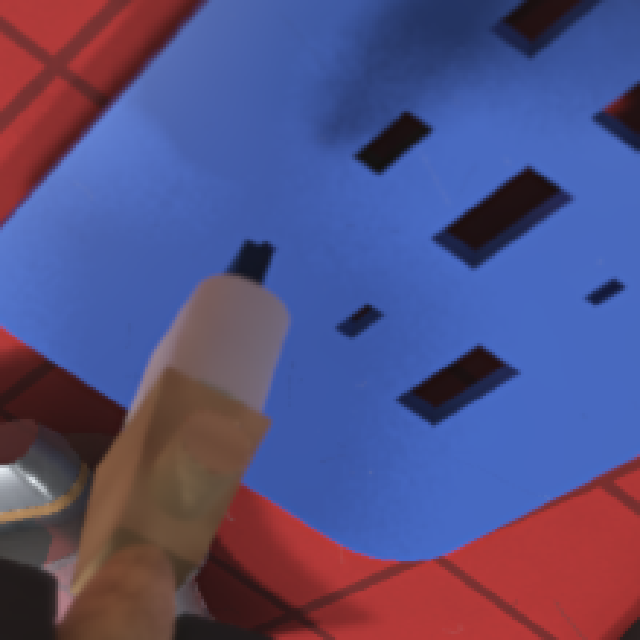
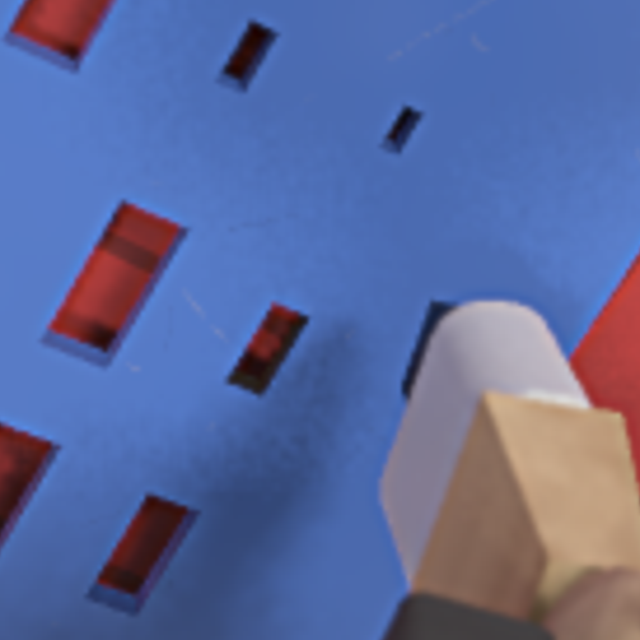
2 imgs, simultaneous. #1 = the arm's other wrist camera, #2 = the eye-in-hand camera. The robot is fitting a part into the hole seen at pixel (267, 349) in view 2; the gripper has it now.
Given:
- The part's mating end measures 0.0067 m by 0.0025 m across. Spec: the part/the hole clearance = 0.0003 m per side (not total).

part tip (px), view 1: (244, 267)
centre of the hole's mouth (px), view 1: (392, 143)
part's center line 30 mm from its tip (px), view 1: (138, 560)
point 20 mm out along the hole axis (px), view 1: (362, 308)
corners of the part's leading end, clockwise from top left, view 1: (247, 236), (274, 250), (242, 296), (215, 283)
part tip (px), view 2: (433, 345)
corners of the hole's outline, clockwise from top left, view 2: (273, 301), (311, 317), (262, 397), (224, 381)
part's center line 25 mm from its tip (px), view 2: (534, 576)
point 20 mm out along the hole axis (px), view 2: (293, 512)
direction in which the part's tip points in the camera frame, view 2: [-0.26, -0.37, 0.89]
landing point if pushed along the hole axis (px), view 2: (406, 260)
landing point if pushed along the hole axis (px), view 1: (269, 175)
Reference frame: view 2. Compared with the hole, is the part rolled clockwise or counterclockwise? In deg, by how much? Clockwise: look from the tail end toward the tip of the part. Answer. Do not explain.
counterclockwise, 12.2°
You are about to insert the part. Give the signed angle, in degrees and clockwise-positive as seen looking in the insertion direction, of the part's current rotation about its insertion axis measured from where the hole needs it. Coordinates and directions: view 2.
-12.2°
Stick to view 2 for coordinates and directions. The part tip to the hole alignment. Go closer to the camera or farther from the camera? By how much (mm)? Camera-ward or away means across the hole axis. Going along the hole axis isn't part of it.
farther, 4 mm
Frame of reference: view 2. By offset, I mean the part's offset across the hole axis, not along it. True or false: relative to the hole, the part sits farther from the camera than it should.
False
